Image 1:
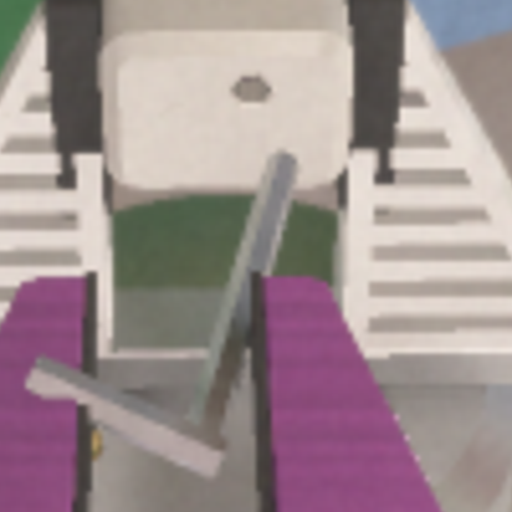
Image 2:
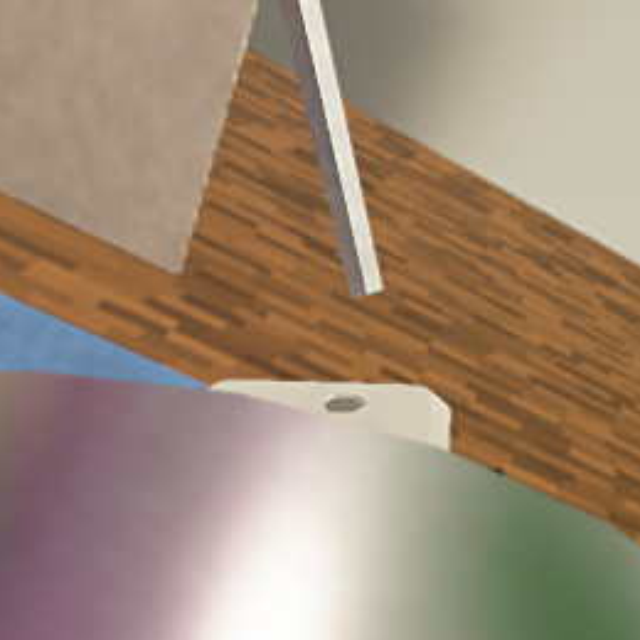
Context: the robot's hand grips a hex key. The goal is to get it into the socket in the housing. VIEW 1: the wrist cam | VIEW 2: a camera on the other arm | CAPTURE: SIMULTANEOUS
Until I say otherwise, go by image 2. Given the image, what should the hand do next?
Swing the hex key's rear end 11° right and 9° toward the camera, pivoting on its tip. Turn it 22° counterclockwise, as seen from its rear end. Move the hex key 2.7 mm left and 0.6 mm away from the camera. Then push it straight in.
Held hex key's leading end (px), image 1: (283, 163)
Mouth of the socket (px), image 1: (251, 91)
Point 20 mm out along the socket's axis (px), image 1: (258, 224)
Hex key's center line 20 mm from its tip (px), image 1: (247, 287)
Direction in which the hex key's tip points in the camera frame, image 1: [0.21, -0.51, 0.83]
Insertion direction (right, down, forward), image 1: [0.00, -0.62, 0.78]
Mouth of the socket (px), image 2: (343, 402)
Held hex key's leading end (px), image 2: (366, 292)
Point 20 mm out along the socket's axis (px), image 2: (330, 183)
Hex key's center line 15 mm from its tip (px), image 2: (323, 104)
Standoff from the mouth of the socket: 11.0 mm
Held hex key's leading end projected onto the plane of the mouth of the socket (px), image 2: (371, 404)
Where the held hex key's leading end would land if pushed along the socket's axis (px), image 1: (278, 92)

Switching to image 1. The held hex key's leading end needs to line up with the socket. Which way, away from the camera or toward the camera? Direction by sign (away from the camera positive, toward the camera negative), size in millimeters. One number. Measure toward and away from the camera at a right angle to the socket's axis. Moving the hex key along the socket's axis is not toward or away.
-0.4

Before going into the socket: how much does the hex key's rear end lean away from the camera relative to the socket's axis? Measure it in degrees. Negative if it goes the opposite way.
-8
